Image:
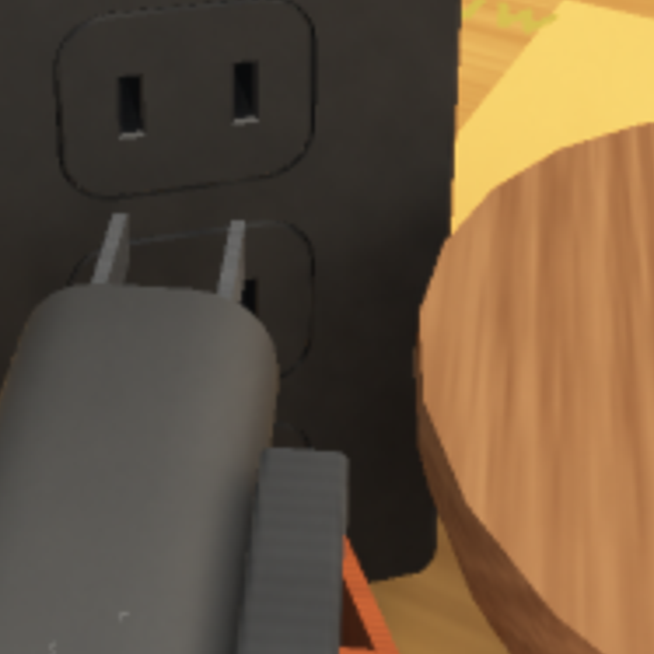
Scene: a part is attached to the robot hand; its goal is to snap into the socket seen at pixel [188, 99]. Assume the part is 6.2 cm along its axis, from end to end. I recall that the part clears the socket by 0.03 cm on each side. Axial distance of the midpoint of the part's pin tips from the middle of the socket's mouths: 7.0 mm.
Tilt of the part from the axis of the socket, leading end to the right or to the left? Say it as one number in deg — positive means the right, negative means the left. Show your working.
Leading end at (180, 239)
30 mm back along its center line: (129, 453)
If it were straight, that would be at (239, 442)
The difference has a component of 109.4 px to the left
At about 11.52 px/mm, that's 109.4 / 11.52 = 9.5 mm
Its tail end leans asin(9.5 / 30) = 18° that way, so its leading end points to the right
So: 18
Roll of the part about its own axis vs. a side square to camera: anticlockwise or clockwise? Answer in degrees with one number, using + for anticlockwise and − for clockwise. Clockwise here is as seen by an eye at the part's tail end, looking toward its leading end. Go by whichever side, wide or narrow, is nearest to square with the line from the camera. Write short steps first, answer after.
Across its leading end, its midline runs from (115, 235) to (245, 243)
Square to the camera, that would run from (116, 223) to (244, 254)
So it's rolled about 12° anticlockwise
So: 12
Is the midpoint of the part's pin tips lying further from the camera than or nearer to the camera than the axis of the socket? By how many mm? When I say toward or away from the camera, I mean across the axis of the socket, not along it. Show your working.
Leading end at (180, 239), socket at (188, 99)
Gap along the axis ≈ 7.0 mm
Pushed straight in, it lands at (169, 201)
Its miss has a component of 89.8 px further from the camera
Scale that way ≈ 7.66 px/mm
Offset = 89.8 / 7.66 = 11.7 mm
So: further, 11.7 mm
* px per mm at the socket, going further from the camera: 7.9
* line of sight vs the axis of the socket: 32 degrees
